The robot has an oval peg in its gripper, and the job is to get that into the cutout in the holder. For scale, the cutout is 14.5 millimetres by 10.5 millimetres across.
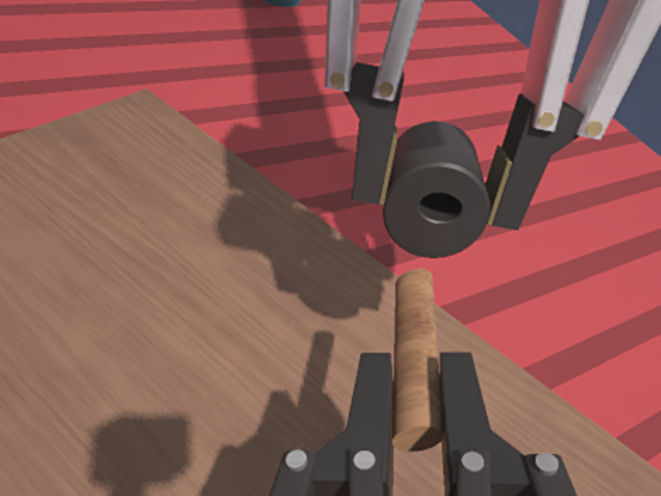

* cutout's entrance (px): x=440, y=208
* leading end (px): x=413, y=281
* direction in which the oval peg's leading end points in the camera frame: [0.08, -0.64, 0.77]
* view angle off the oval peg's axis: 38 deg
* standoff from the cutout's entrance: 11.1 mm
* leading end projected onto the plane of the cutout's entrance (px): x=413, y=264

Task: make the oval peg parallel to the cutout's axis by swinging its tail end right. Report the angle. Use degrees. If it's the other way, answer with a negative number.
-1

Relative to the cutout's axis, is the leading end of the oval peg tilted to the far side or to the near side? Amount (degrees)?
4 deg to the near side

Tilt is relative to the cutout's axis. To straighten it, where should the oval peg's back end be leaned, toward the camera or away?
It should be leaned toward the camera.

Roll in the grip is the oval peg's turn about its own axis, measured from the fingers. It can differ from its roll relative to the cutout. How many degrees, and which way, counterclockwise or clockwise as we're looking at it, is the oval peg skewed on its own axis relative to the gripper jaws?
28 degrees counterclockwise

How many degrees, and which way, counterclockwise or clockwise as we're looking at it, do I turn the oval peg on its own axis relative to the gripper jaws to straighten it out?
28 degrees clockwise

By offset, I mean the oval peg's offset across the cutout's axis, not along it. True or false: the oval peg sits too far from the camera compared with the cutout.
True

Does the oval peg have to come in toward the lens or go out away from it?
in

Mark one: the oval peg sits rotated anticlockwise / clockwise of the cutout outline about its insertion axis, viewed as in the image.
anticlockwise
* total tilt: 4 deg
